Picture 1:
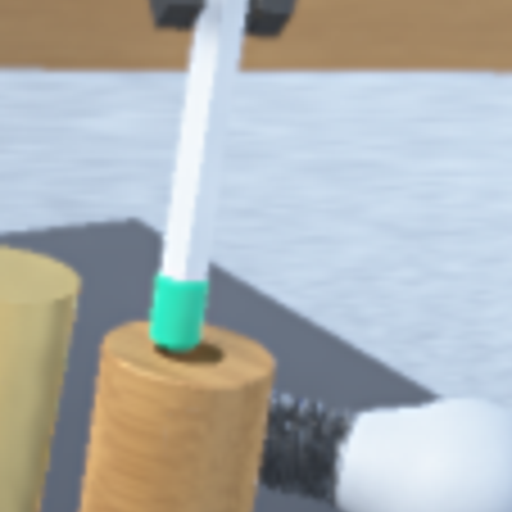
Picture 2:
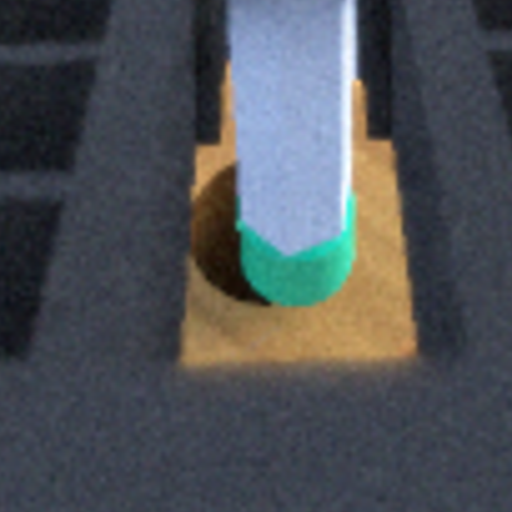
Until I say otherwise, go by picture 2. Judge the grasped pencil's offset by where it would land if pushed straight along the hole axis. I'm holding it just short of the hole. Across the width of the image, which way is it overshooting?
To the right.
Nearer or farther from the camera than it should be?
nearer
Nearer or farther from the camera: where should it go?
farther
